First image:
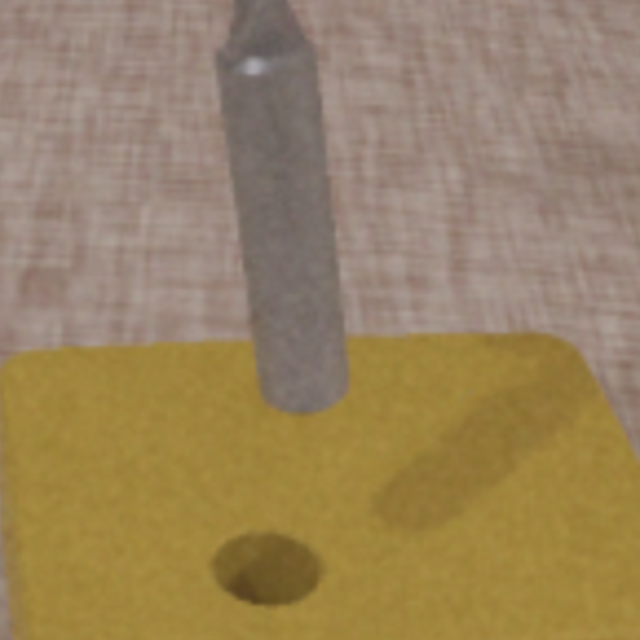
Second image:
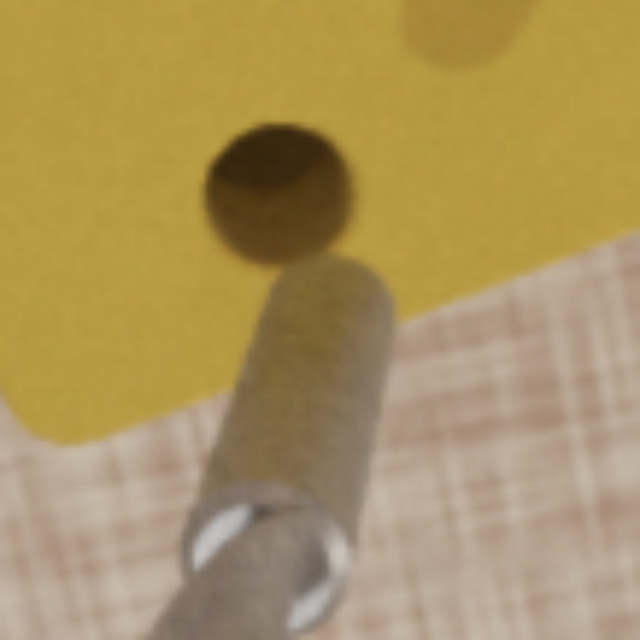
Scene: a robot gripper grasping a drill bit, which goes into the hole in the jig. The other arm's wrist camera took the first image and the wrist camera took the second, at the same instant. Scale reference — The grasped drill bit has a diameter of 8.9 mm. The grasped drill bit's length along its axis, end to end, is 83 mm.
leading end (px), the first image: (305, 393)
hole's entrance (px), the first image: (266, 564)
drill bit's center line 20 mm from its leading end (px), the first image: (285, 216)
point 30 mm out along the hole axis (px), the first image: (293, 336)
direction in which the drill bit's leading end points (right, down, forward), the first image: [0.17, 0.72, 0.68]
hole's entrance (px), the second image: (278, 198)
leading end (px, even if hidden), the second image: (331, 311)
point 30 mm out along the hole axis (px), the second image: (312, 341)
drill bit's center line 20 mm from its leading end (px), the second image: (299, 432)
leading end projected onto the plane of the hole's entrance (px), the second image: (302, 202)
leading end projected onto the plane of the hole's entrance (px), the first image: (282, 570)
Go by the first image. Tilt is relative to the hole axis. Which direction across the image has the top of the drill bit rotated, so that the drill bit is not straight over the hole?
Left
